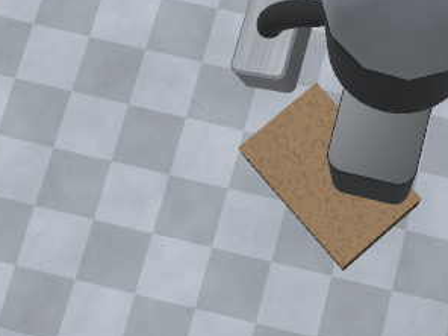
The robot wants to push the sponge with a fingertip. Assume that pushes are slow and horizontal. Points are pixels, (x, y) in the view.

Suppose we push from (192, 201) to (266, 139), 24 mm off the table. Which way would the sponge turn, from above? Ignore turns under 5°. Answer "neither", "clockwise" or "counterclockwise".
clockwise
